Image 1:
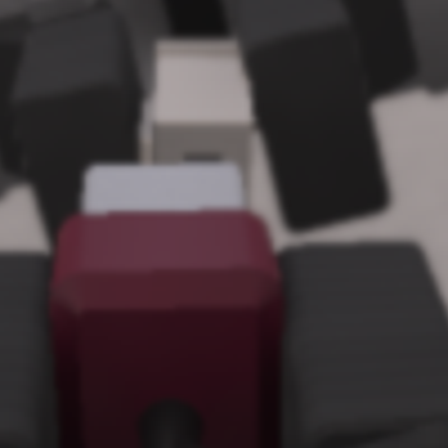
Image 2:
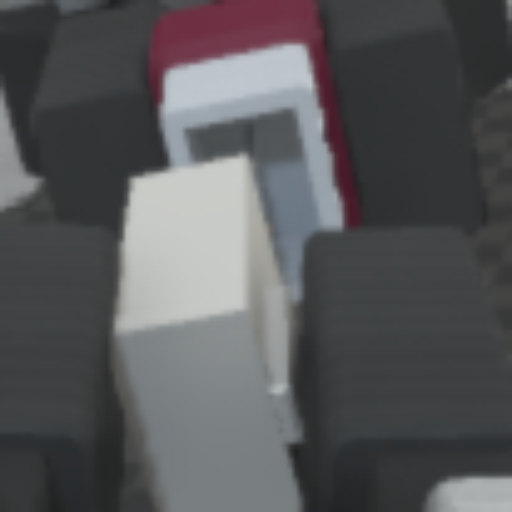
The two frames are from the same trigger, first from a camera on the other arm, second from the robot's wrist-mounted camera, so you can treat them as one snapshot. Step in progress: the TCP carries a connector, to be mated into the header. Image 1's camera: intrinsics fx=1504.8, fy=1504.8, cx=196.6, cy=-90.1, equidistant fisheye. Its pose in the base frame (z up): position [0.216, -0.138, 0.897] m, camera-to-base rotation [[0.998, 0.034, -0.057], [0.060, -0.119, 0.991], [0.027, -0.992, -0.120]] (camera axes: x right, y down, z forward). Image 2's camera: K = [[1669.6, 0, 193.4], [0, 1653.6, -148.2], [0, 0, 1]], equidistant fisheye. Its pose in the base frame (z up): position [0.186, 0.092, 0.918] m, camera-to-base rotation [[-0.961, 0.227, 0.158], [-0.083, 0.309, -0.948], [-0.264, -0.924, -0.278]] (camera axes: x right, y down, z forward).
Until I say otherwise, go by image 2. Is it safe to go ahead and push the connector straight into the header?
No. Tilt the connector's rear end 3° nearer to the camera, pivoting on its tip. Shift the connector 3.5 mm to the right and 0.8 mm further from the camera. Then slide it straight in.
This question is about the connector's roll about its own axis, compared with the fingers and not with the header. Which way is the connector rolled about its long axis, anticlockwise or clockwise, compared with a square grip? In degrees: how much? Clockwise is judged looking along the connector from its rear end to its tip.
anticlockwise, 14°
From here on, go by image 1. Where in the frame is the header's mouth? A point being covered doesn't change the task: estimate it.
(165, 272)
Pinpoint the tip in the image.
(202, 204)
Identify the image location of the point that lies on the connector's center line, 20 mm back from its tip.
(200, 133)
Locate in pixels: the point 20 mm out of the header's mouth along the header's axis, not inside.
(163, 179)
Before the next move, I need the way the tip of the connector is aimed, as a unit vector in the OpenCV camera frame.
[0.00, 0.17, -0.99]
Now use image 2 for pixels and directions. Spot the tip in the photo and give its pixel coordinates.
(214, 252)
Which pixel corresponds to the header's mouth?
(259, 204)
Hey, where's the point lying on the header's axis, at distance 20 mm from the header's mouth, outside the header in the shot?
(265, 320)
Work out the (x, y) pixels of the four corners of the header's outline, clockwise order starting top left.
(183, 129), (295, 106), (332, 276), (225, 297)
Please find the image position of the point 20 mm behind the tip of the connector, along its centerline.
(207, 398)
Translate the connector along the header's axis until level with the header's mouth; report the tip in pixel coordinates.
(214, 197)
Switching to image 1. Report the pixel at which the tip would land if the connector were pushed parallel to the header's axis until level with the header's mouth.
(206, 255)
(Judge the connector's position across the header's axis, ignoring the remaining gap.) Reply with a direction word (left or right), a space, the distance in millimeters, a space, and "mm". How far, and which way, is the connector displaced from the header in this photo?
right 3.4 mm
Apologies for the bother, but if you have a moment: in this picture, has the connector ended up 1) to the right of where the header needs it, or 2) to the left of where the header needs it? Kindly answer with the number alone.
1
